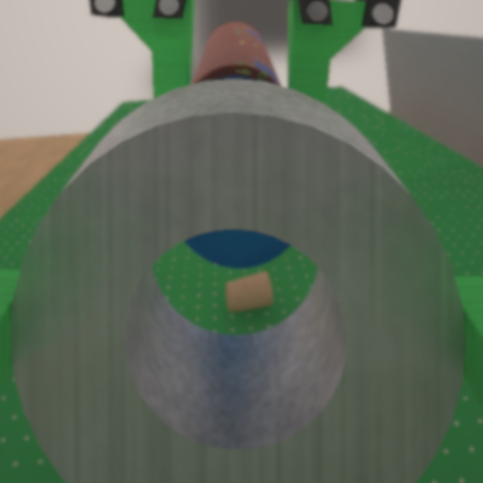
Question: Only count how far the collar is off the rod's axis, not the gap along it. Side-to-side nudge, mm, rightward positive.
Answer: 0.8 mm

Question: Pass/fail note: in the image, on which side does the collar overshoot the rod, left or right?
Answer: Left

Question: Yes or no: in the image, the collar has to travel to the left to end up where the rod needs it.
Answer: No

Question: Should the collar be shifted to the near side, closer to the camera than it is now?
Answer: Yes

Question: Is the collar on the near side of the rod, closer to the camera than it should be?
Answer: No
